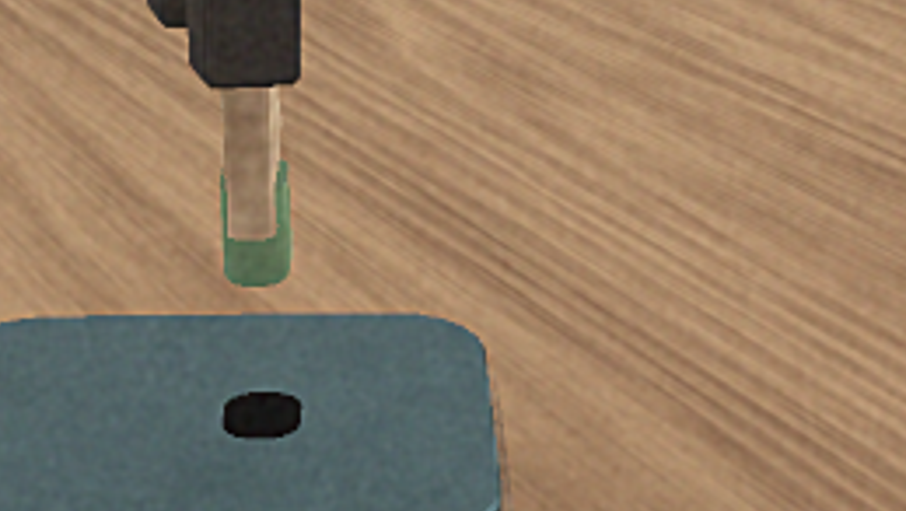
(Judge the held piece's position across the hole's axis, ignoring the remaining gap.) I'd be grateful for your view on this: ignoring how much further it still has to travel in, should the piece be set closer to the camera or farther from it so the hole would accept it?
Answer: closer
